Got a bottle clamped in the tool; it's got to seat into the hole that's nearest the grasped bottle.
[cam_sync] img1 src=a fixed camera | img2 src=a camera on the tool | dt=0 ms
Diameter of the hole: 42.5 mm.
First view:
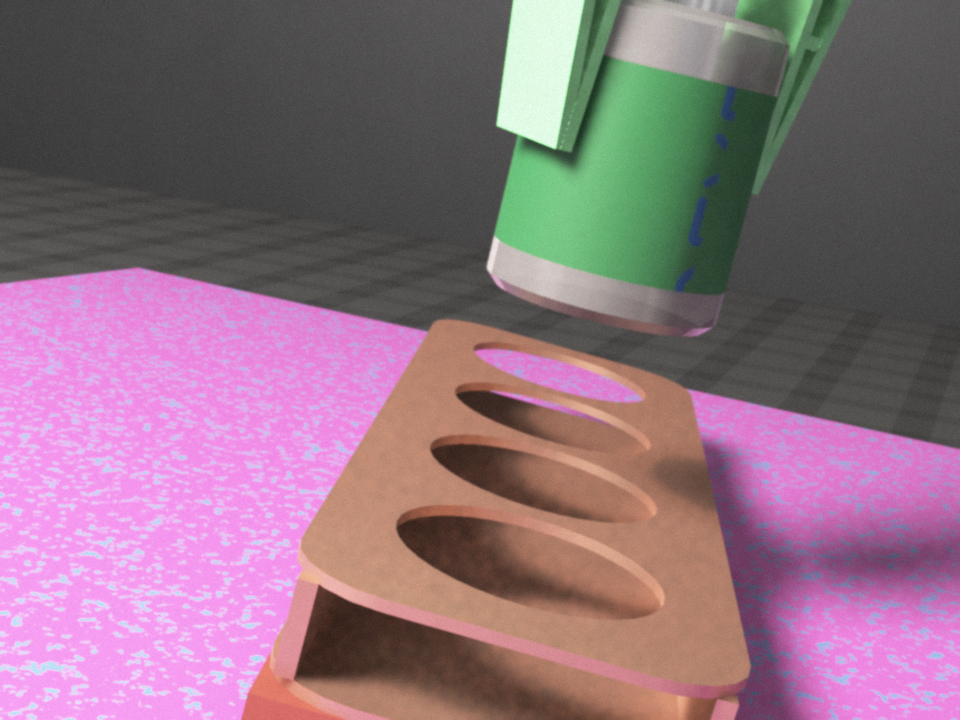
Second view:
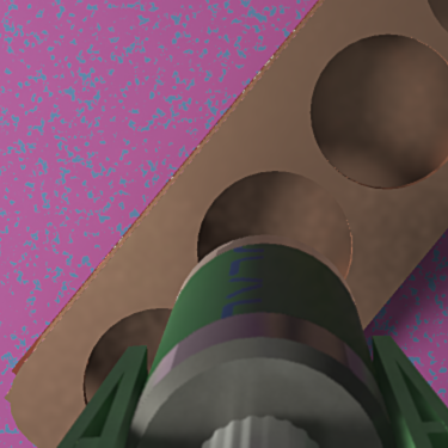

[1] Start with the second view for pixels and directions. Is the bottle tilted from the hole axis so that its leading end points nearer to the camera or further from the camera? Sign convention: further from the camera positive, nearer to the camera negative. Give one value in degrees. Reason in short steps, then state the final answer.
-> Leading end at [265, 324]
30 mm back along its center line: [263, 400]
If it were straight, that would be at [266, 405]
The difference has a component of 4.8 px nearer to the camera
At about 5.62 px/mm, that's 4.8 / 5.62 = 0.9 mm
Its tail end leans asin(0.9 / 30) = 2° that way, so its leading end points further from the camera
Final answer: +2
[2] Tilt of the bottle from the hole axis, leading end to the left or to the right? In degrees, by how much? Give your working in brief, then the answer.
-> Leading end at [265, 324]
30 mm back along its center line: [263, 400]
If it were straight, that would be at [266, 405]
The difference has a component of 3.6 px to the left
At about 5.67 px/mm, that's 3.6 / 5.67 = 0.6 mm
Its tail end leans asin(0.6 / 30) = 1° that way, so its leading end points to the right
Final answer: Right, 1 degree
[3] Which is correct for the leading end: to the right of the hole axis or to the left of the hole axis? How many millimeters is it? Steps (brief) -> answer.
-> Leading end at [265, 324], hole at [274, 248]
Gap along the axis ≈ 33.8 mm
Pushed straight in, it lands at [264, 265]
Its miss has a component of 11.3 px to the left
Scale that way ≈ 3.67 px/mm
Offset = 11.3 / 3.67 = 3.1 mm
Final answer: Left, 3.1 mm
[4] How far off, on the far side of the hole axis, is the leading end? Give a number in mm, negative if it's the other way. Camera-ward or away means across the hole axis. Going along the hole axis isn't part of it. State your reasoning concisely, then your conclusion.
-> The second view: leading end at [265, 324], hole at [274, 248]
The first view: leading end at [598, 305], hole at [543, 476]
Let g be the gap along the axis, d the offset away from the second view's camera, and s the offset to the right in the second view
s ≈ -3.1 mm
In the second view it looks 15.7 mm out along the axis: 0.34 g + 0.94 d + 0.02 s = 15.7
In the first view it looks 31.2 mm out along the axis: 0.97 g - 0.19 d + 0.18 s = 31.2
Solving: g = 33.6 mm, d = 4.6 mm
Final answer: +4.6
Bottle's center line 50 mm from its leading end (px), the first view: [671, 19]
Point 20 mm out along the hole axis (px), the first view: [573, 372]
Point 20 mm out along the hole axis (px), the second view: [276, 278]
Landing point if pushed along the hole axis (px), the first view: [546, 485]
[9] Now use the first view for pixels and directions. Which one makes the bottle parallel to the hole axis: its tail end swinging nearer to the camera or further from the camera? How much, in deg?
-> 0 degrees
